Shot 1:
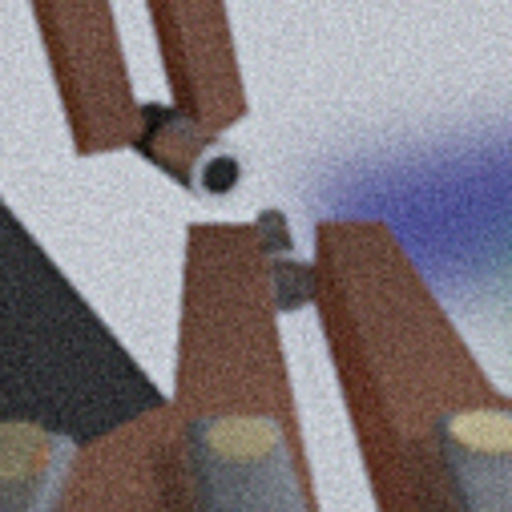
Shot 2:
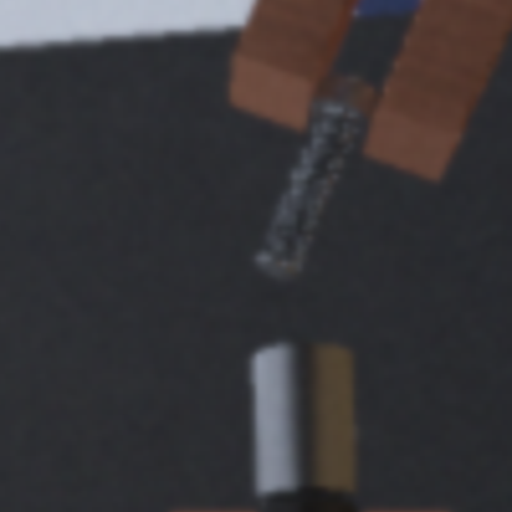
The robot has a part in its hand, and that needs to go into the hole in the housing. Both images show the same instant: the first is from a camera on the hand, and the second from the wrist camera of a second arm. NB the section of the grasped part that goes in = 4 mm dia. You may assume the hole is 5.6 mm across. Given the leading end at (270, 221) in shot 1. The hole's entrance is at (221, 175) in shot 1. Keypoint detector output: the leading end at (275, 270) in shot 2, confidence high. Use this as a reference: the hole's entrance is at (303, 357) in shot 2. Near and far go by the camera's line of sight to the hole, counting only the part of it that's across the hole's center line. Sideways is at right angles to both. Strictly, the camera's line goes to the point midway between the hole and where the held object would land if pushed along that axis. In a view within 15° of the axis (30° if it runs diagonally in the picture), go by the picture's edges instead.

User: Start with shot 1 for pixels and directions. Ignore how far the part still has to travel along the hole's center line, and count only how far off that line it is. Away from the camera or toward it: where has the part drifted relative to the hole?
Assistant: Away from it
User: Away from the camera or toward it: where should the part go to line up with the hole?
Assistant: Toward it
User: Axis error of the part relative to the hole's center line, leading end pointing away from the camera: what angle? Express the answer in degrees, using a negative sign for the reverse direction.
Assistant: 18
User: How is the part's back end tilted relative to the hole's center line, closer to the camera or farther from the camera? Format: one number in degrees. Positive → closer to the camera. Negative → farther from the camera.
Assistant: 18
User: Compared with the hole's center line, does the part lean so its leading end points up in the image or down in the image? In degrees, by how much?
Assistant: Up, 15 degrees
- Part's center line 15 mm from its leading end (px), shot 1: (284, 273)
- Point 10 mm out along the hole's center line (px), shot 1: (258, 200)
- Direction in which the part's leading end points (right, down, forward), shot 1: [-0.01, -0.36, 0.93]
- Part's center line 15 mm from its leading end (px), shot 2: (336, 128)
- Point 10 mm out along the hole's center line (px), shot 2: (300, 249)
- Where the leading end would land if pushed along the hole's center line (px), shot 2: (277, 368)
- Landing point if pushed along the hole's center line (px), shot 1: (235, 197)
